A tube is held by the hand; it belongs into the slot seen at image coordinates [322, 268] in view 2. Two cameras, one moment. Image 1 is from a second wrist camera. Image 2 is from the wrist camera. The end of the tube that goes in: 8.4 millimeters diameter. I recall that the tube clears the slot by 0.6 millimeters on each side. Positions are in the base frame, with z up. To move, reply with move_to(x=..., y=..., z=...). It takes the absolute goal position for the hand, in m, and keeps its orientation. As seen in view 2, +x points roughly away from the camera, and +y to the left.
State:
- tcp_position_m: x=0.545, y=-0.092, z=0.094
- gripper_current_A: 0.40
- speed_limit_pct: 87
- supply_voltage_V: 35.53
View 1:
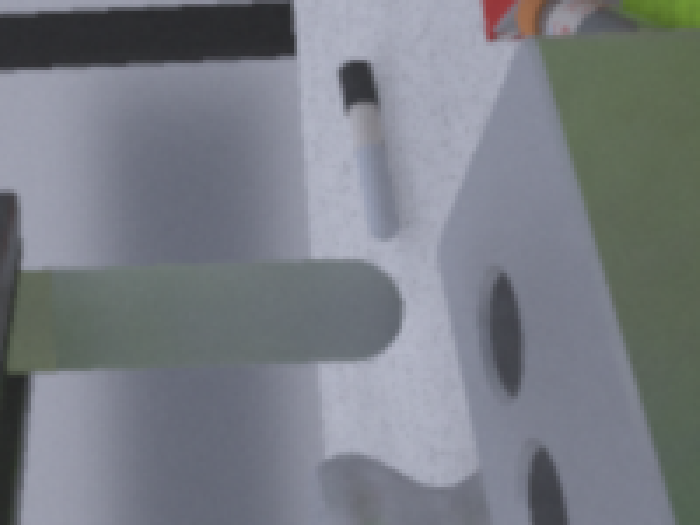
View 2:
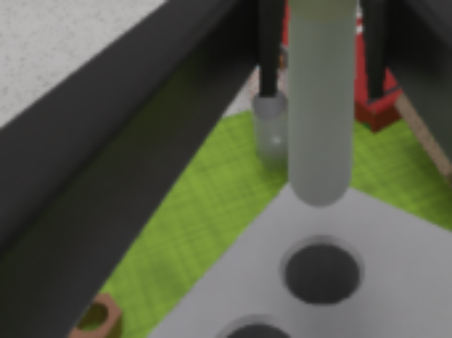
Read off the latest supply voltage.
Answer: 35.53 V
